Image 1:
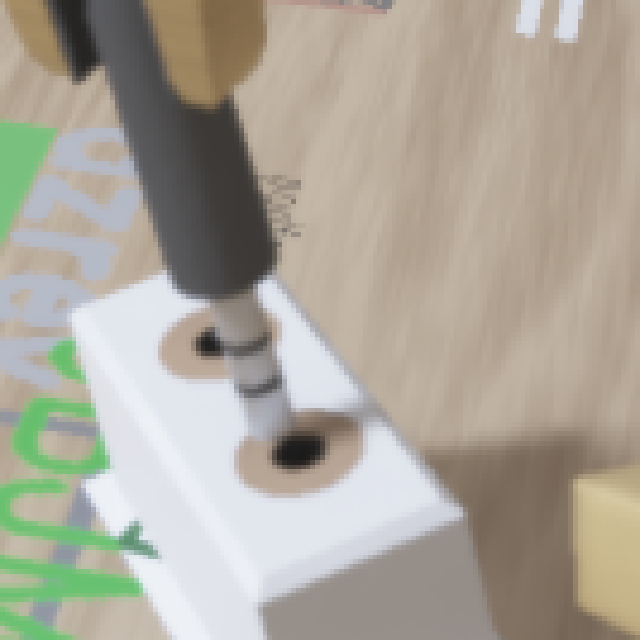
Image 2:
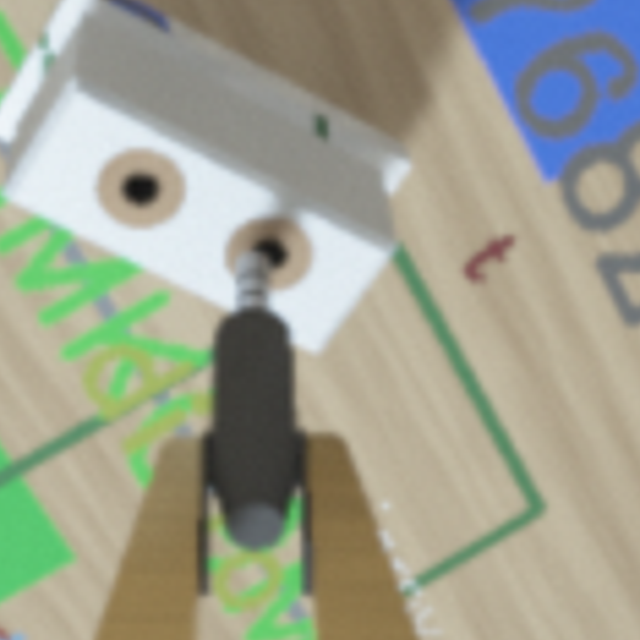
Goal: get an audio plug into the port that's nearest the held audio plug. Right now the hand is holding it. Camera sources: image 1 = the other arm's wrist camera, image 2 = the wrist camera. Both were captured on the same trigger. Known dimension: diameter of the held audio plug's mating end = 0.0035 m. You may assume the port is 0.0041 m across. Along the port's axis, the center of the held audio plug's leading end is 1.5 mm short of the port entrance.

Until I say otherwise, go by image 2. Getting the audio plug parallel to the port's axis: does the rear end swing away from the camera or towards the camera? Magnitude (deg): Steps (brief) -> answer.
Tip at (252, 263)
30 mm back along its center line: (254, 441)
If it were straight, that would be at (262, 436)
The difference has a component of 5.3 px away from the camera
At about 9.27 px/mm, that's 5.3 / 9.27 = 0.6 mm
Its rear end leans asin(0.6 / 30) = 1° that way, so its tip points towards the camera
So: Towards, 1°

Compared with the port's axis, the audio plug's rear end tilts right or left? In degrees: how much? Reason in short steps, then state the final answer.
Tip at (252, 263)
30 mm back along its center line: (254, 441)
If it were straight, that would be at (262, 436)
The difference has a component of 8.3 px left
At about 11.47 px/mm, that's 8.3 / 11.47 = 0.7 mm
Its rear end leans asin(0.7 / 30) = 1° that way, so its tip points right
So: Left, 1°

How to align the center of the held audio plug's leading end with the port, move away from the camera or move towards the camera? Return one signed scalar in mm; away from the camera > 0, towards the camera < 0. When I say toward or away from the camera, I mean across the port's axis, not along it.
0.0

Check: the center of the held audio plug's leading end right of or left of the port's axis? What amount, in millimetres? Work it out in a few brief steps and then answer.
Tip at (252, 263), port at (269, 254)
Gap along the axis ≈ 1.5 mm
Pushed straight in, it lands at (251, 255)
Its miss has a component of 17.4 px left
Scale that way ≈ 9.81 px/mm
Offset = 17.4 / 9.81 = 1.8 mm
So: Left, 1.8 mm
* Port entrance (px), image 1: (299, 452)
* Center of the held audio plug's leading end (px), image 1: (273, 429)
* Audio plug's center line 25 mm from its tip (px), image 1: (183, 131)
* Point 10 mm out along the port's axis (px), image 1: (269, 335)
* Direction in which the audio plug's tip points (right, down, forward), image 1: [0.27, 0.89, 0.36]
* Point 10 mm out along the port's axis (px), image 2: (273, 306)
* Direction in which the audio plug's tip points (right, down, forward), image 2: [0.01, -0.47, 0.88]
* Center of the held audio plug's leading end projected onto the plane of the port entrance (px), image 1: (278, 446)

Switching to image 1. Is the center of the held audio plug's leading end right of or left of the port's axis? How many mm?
Left, 1.3 mm

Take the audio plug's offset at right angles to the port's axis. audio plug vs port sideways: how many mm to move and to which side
1.3 mm, right
